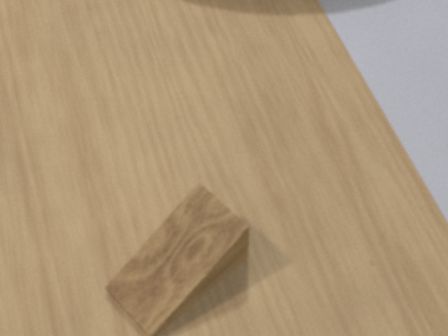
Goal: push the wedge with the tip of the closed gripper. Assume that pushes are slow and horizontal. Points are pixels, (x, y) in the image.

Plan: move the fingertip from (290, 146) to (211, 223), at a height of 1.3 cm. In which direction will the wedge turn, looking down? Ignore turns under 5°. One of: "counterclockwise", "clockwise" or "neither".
neither
